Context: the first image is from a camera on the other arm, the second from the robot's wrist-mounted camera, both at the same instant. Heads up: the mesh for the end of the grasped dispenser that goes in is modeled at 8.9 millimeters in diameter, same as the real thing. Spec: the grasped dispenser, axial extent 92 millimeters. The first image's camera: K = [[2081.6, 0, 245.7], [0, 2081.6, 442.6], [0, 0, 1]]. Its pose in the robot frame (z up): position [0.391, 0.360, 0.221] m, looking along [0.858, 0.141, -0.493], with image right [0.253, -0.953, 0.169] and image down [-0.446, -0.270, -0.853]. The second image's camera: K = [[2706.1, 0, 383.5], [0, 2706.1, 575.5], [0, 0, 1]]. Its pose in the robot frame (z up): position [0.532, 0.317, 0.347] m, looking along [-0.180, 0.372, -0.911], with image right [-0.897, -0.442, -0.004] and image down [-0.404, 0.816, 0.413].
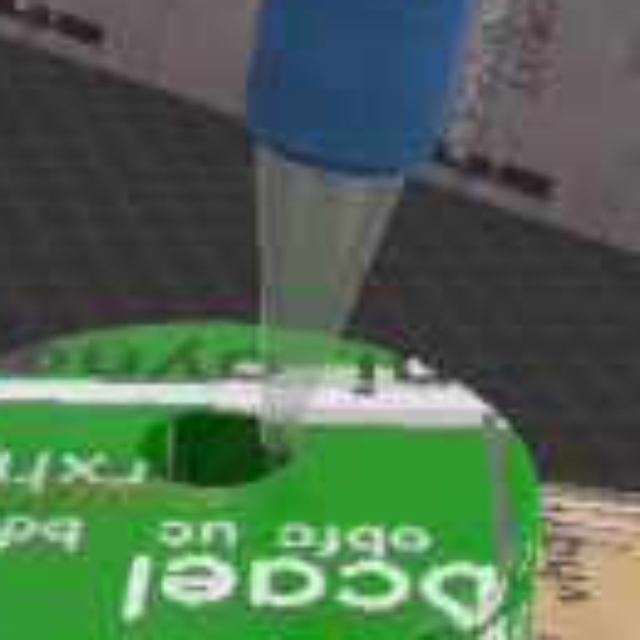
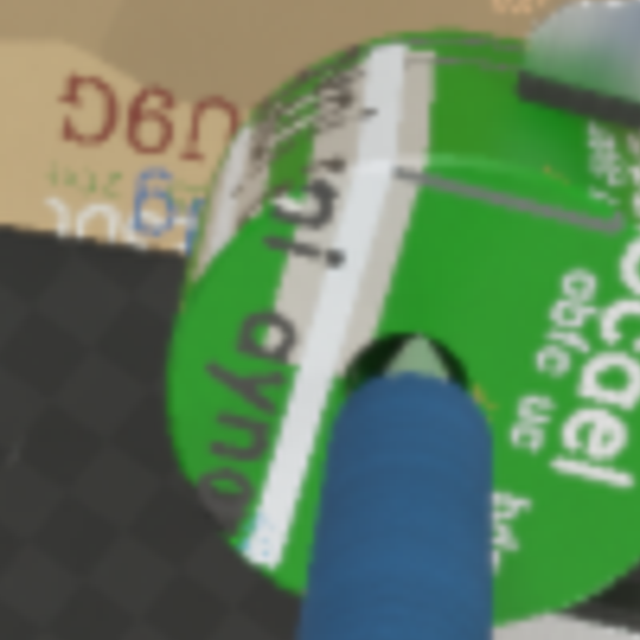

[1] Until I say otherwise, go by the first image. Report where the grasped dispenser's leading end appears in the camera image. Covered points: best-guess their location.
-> (276, 444)

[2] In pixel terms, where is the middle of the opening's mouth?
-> (215, 447)

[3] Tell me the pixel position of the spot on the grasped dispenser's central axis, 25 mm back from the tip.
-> (353, 52)

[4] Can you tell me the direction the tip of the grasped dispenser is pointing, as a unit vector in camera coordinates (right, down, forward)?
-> [-0.16, 0.87, 0.46]

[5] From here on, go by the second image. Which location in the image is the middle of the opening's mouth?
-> (405, 388)

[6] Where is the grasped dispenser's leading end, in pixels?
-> (418, 348)

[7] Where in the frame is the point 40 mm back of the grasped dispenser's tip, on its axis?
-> (401, 570)

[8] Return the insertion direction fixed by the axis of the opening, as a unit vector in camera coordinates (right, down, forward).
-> [0.04, -0.56, 0.83]

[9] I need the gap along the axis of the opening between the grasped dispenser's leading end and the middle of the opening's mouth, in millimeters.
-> 0.3 mm

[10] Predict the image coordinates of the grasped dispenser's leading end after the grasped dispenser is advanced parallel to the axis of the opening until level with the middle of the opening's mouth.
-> (419, 346)

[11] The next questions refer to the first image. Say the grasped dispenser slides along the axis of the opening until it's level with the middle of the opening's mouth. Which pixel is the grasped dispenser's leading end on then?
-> (276, 449)

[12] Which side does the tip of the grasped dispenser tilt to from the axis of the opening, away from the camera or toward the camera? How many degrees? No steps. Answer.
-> Toward, 2 degrees

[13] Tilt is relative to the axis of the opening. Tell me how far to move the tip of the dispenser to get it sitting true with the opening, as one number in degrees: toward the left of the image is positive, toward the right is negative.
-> -10°

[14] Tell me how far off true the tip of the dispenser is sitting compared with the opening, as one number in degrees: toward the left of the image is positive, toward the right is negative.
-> 10°

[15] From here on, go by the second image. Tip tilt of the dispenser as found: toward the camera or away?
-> As found, the tip is tilted 10° away from the camera.

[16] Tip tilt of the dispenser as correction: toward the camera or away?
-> As correction, the tip should be tilted 10° toward the camera.
